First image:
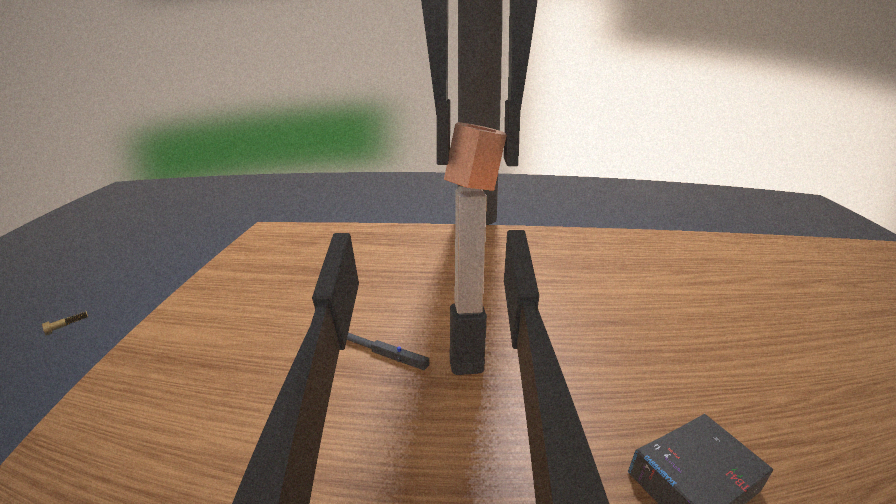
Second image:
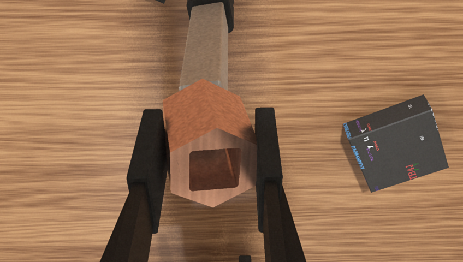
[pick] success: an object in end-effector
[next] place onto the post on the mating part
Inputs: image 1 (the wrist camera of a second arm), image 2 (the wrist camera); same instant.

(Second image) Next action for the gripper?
Tilt the object's tail end 11° left and 3° farther from the camera, pivoting on its leading end. Turn it 13° counterclockwise, as seen from its tail end. Move the object 0.2 cm closer to the camera. Then guide it straight on.
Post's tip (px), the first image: x=470, y=188
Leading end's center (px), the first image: x=469, y=182
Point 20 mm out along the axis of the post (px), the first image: x=471, y=145
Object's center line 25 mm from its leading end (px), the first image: x=481, y=128
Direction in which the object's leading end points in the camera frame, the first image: [-0.19, 0.92, 0.35]
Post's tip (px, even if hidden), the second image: x=203, y=104
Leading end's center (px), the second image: x=201, y=116
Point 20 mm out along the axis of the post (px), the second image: x=199, y=146
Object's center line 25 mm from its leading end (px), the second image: x=214, y=170
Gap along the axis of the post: 0.3 cm
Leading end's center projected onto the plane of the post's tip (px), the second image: x=201, y=110
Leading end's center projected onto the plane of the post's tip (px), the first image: x=469, y=189

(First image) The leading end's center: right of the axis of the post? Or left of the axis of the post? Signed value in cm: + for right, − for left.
-0.1
